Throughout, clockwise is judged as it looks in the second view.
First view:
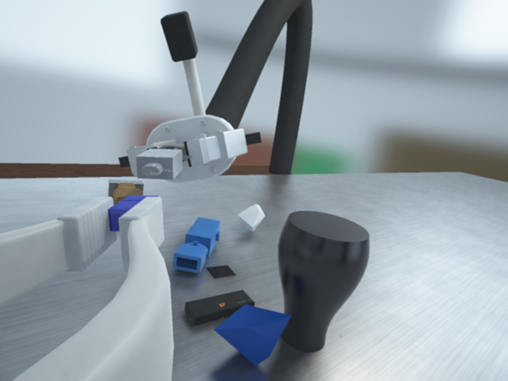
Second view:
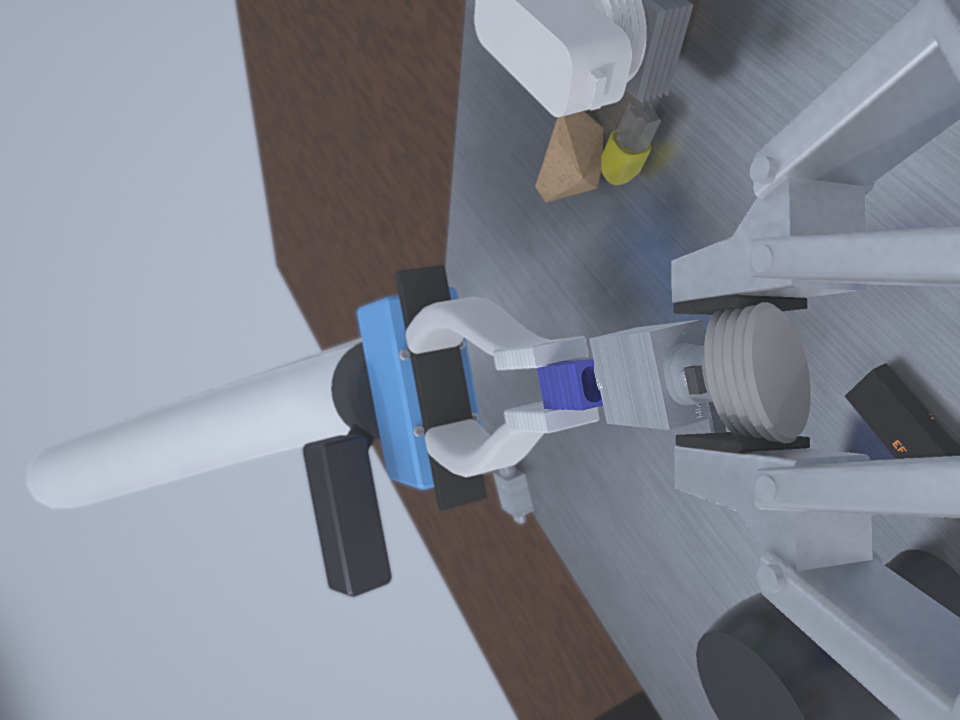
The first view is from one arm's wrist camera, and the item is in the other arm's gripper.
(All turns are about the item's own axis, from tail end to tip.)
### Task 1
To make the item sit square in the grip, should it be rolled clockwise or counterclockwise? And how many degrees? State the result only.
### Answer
12 deg clockwise
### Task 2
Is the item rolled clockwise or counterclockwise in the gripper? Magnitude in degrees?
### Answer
12 deg counterclockwise
